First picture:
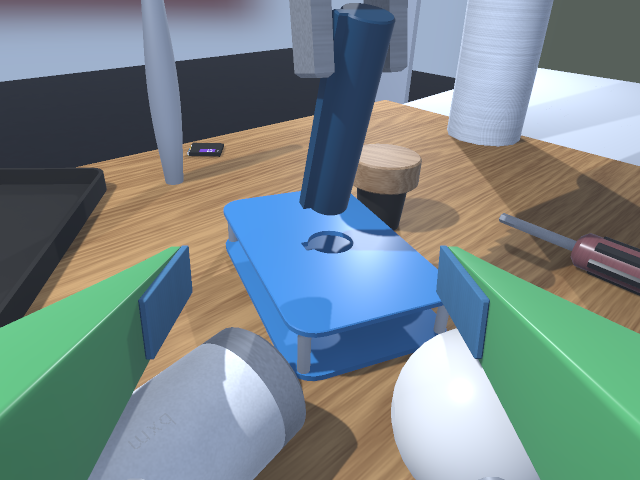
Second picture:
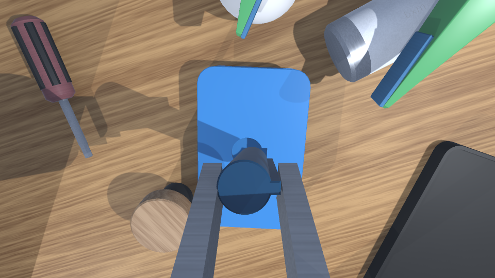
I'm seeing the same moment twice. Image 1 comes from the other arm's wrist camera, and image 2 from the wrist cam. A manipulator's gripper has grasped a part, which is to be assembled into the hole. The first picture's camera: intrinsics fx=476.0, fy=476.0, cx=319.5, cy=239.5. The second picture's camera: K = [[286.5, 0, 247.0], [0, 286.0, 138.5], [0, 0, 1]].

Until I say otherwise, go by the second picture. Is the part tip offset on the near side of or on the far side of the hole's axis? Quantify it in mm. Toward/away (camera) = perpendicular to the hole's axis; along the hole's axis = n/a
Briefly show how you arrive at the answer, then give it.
The second picture: tip at (252, 161), hole at (247, 152)
The first picture: tip at (326, 202), hole at (330, 241)
Let g be the gap along the axis, d the offset away from the second picture's camera, and s the offset to the right in the second picture
s ≈ 3.7 mm
In the second picture it looks 5.5 mm out along the axis: 0.31 g + 0.95 d - 0.03 s = 5.5
In the first picture it looks 17.1 mm out along the axis: 0.87 g + 0.45 d - 0.21 s = 17.1
Solving: g = 21.0 mm, d = -1.0 mm
Answer: 1.0 mm to the near side

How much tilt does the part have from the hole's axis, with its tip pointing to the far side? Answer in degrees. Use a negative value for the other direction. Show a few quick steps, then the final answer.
Tip at (252, 161)
50 mm back along its center line: (248, 173)
If it were straight, that would be at (250, 199)
The difference has a component of 24.4 px to the near side
At about 2.05 px/mm, that's 24.4 / 2.05 = 11.9 mm
Its rear end leans asin(11.9 / 50) = 14° that way, so its tip points to the far side
Answer: 14

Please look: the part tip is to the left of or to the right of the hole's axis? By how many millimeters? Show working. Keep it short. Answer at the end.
Tip at (252, 161), hole at (247, 152)
Gap along the axis ≈ 21.3 mm
Pushed straight in, it lands at (252, 151)
Its miss has a component of 5.3 px right
Scale that way ≈ 1.45 px/mm
Offset = 5.3 / 1.45 = 3.7 mm
Answer: 3.7 mm right

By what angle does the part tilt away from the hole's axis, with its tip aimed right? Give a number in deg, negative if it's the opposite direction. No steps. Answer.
2

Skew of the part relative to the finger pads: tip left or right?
right
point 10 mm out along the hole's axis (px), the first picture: (331, 222)
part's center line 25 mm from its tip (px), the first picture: (337, 155)
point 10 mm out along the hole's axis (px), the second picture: (246, 157)
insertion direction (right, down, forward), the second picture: [0.03, -0.27, 0.96]
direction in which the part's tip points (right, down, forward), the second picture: [0.05, -0.03, 1.00]
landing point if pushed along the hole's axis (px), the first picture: (324, 244)

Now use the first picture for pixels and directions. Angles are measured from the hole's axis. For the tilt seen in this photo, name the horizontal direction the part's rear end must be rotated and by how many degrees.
Left, 8°
